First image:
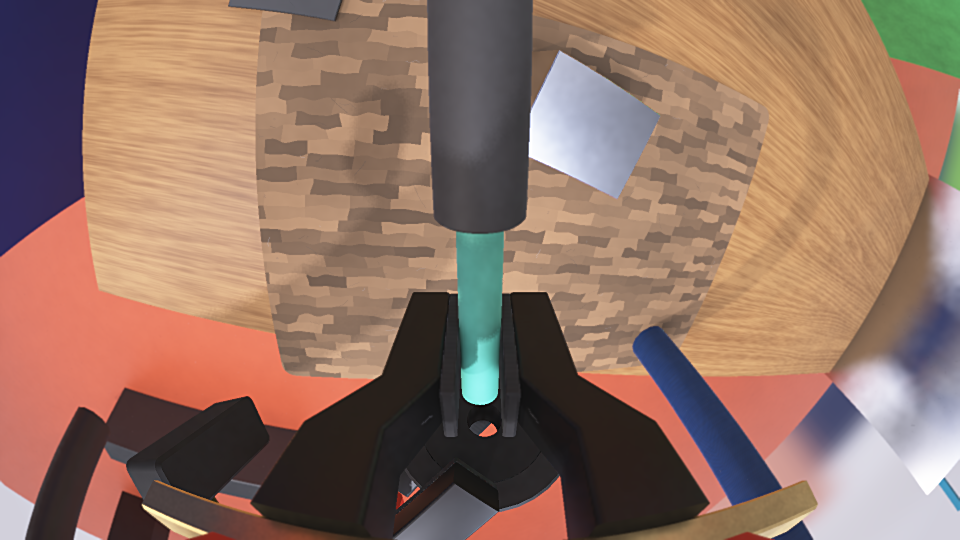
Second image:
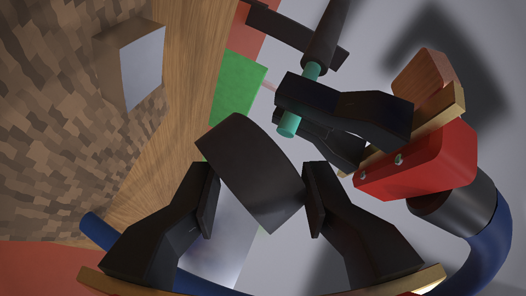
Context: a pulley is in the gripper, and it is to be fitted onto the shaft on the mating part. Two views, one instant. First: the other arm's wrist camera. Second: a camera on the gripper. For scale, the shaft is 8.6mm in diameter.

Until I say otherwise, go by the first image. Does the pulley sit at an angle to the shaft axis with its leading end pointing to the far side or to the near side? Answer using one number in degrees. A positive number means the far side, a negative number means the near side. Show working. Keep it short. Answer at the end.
Leading end at [484, 419]
20 mm back along its center line: [482, 433]
If it were straight, that would be at [483, 459]
The difference has a component of 21.9 px to the far side
At about 2.59 px/mm, that's 21.9 / 2.59 = 8.5 mm
Its rear end leans asin(8.5 / 20) = 25° that way, so its leading end points to the near side
Answer: -25
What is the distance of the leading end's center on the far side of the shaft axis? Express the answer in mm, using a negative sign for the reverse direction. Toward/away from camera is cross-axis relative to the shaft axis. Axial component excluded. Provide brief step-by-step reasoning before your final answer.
The first image: leading end at [484, 419], shaft at [480, 391]
The second image: leading end at [268, 158], shaft at [284, 133]
Let g be the gap along the axis, d the offset away from the first image's camera, and s the offset to the right in the first image
s ≈ 1.2 mm
In the first image it looks 7.7 mm out along the axis: 0.68 g - 0.74 d + 0.01 s = 7.7
In the second image it looks 13.1 mm out along the axis: 0.92 g + 0.02 d + 0.38 s = 13.1
Solving: g = 13.7 mm, d = 2.2 mm
Answer: +2.2
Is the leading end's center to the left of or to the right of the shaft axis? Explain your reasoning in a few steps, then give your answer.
Leading end at [484, 419], shaft at [480, 391]
Gap along the axis ≈ 13.6 mm
Pushed straight on, it lands at [484, 385]
Its miss has a component of 4.9 px right
Scale that way ≈ 4.19 px/mm
Offset = 4.9 / 4.19 = 1.2 mm
Answer: right
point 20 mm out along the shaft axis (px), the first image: [480, 439]
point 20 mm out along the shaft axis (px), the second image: [267, 173]
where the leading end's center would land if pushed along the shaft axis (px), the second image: [280, 132]
